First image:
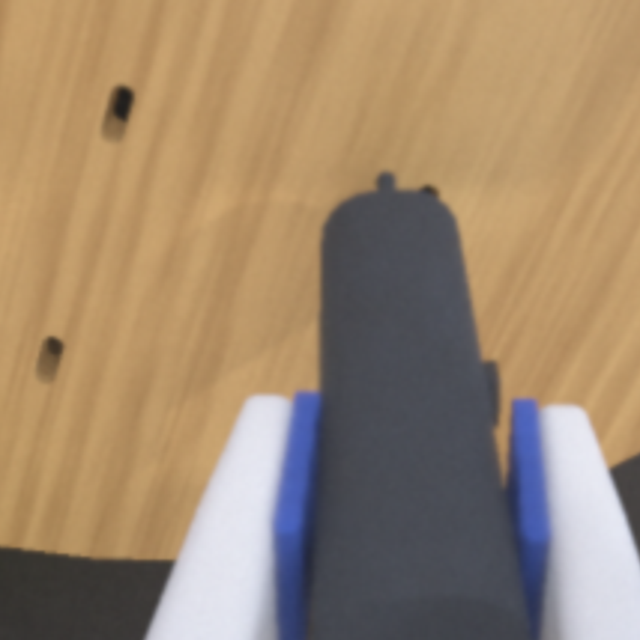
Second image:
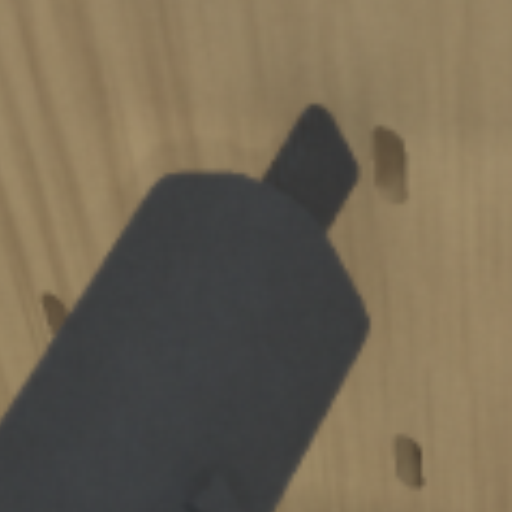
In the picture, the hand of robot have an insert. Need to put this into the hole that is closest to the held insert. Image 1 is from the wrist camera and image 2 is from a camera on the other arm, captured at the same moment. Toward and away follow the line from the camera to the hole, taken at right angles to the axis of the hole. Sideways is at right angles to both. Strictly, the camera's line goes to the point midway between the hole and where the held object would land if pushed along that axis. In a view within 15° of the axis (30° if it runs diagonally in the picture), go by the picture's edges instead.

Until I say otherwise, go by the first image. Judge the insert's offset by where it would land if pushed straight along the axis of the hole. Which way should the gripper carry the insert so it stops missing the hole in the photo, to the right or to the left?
It should carry it to the right.
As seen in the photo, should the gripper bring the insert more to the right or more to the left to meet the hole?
It should bring it more to the right.
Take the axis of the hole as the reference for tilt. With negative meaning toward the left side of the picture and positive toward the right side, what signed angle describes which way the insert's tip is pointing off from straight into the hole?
-4.8°
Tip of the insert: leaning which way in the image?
Left
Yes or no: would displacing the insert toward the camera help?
No
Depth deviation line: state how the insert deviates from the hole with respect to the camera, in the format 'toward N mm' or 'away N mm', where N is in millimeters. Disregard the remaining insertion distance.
toward 2 mm
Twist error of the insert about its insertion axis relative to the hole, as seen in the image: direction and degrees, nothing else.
counterclockwise 21.5°
